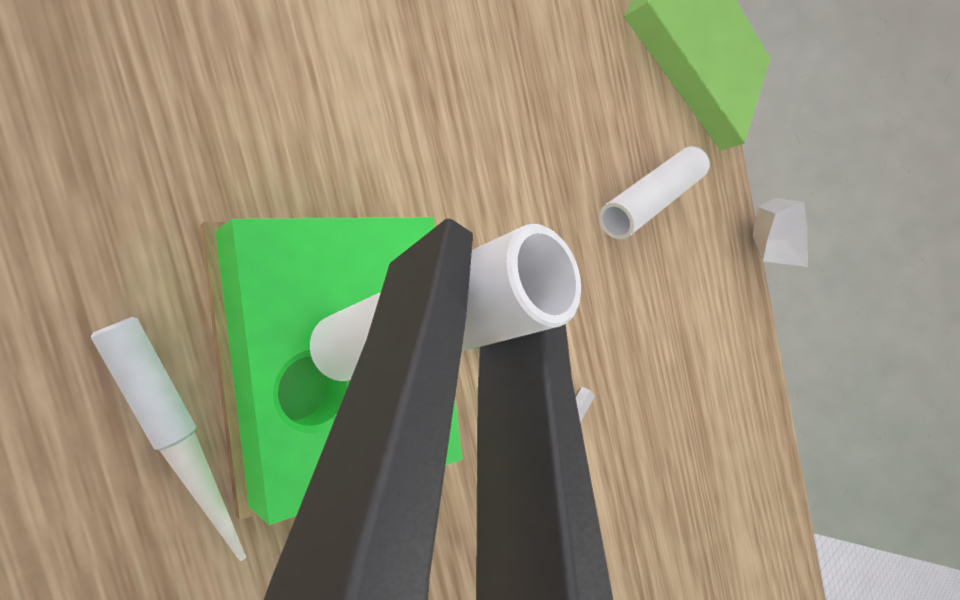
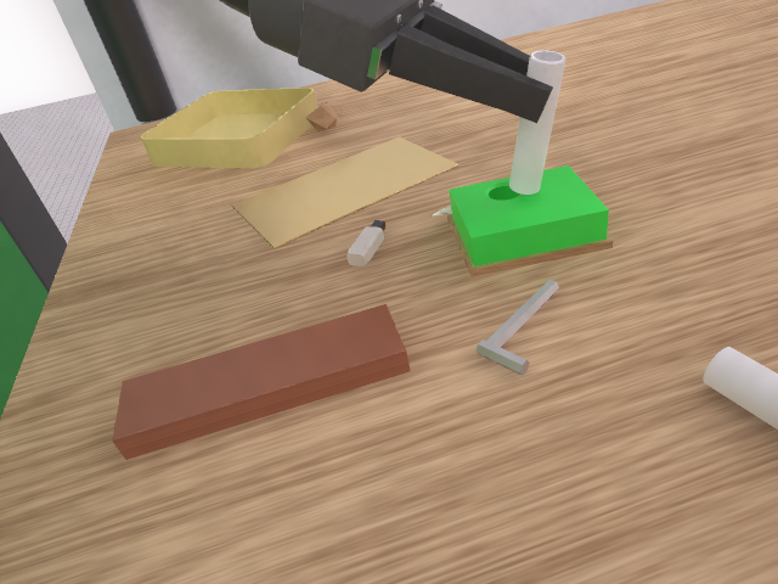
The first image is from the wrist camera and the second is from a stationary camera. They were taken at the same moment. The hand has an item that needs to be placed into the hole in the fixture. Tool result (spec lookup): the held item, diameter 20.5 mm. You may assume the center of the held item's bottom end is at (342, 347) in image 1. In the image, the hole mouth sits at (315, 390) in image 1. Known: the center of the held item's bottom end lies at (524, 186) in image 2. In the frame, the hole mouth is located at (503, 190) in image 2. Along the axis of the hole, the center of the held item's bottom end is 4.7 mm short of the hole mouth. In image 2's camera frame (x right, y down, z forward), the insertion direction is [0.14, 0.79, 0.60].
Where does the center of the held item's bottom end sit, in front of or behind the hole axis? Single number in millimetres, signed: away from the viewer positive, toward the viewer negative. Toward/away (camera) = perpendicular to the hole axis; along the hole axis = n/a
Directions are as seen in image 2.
-4
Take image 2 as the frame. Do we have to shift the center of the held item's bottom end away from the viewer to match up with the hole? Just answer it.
Yes
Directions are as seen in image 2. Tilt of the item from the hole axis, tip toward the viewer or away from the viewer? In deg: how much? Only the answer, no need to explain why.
Away, 3°
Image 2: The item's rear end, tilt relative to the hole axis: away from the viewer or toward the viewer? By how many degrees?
Toward, 3°
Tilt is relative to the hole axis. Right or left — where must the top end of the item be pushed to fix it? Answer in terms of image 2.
It must be pushed to the left.
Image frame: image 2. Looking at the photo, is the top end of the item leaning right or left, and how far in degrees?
Right, 10°
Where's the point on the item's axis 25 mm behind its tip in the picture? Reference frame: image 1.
(384, 332)
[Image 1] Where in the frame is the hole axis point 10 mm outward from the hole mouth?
(328, 393)
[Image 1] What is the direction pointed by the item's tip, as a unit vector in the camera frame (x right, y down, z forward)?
[-0.64, 0.23, 0.73]
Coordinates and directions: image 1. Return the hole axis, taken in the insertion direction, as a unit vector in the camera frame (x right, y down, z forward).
[-0.60, 0.07, 0.80]
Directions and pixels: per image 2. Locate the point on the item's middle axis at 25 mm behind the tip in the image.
(530, 152)
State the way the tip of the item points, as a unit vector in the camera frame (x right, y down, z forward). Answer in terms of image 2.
[-0.02, 0.75, 0.66]
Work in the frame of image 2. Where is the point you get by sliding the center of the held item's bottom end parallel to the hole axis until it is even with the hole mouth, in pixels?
(524, 192)
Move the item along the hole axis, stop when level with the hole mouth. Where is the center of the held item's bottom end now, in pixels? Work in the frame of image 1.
(336, 347)
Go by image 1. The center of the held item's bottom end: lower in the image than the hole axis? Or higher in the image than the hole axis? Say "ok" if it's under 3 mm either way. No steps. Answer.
Higher
